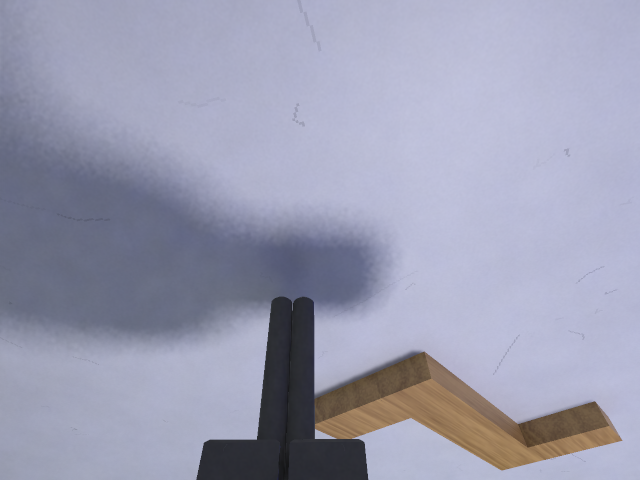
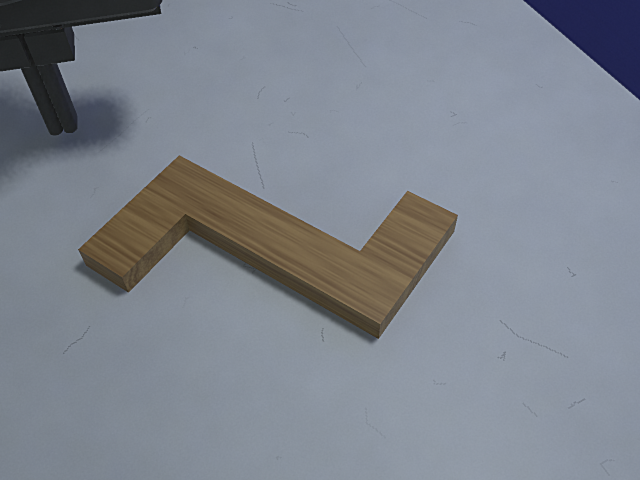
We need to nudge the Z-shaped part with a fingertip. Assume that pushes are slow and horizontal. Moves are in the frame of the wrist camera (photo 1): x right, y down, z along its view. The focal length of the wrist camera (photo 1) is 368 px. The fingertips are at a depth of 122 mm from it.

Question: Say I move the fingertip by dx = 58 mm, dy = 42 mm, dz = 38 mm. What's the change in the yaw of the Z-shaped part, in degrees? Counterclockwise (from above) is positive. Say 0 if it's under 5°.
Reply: 0
